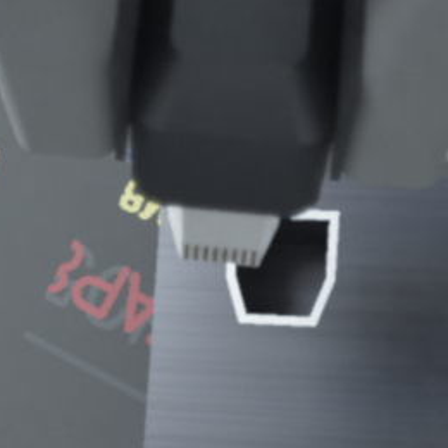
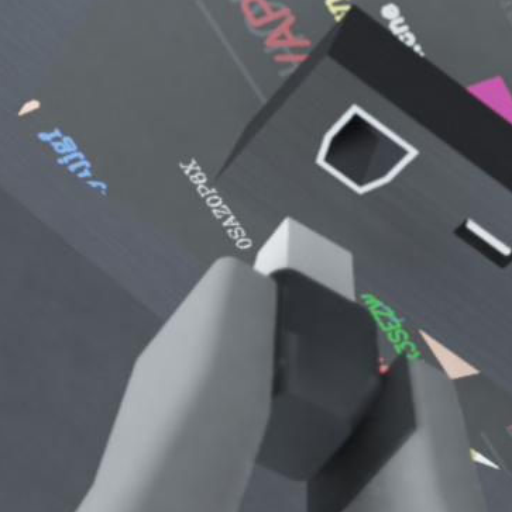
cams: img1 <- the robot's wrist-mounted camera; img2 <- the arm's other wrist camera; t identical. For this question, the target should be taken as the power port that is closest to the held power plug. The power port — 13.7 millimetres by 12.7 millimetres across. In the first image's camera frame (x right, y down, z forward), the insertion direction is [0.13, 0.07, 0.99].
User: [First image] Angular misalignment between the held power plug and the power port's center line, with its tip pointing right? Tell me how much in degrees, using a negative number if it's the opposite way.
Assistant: -10
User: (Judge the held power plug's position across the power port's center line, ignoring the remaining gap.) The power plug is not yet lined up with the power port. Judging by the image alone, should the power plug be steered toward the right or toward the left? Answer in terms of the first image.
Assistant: Toward the right
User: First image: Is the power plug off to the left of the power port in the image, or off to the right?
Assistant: It's off to the left.
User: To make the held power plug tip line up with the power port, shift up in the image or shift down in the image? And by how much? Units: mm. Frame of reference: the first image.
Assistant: 0 mm
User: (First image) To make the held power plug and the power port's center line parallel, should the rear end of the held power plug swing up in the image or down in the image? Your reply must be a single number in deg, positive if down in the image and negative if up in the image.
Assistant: 14
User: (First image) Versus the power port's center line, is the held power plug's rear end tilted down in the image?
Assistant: no
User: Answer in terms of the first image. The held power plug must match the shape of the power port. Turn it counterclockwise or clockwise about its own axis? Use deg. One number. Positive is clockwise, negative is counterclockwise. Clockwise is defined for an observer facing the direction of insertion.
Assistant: 0
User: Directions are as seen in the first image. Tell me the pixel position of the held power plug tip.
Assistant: x=223, y=210
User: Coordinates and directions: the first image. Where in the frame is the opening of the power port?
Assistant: x=280, y=266
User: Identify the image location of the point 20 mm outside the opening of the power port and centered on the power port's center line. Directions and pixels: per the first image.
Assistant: x=265, y=233
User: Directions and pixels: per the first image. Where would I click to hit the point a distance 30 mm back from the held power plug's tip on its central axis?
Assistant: x=238, y=48
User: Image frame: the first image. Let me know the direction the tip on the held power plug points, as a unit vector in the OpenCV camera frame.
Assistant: [-0.05, 0.31, 0.95]
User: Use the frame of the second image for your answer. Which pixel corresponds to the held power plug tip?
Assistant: x=295, y=263
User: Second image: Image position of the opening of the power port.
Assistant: x=362, y=153
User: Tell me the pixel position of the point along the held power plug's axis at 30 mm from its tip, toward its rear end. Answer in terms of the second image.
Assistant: x=293, y=401
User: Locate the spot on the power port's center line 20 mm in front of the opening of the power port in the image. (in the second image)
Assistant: x=334, y=223
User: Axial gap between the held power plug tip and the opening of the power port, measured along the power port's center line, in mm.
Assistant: 32 mm
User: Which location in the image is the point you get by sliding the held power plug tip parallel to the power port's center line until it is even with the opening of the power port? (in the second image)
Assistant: x=346, y=144
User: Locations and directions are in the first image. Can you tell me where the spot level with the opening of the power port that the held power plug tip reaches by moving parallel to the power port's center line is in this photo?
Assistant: x=256, y=268
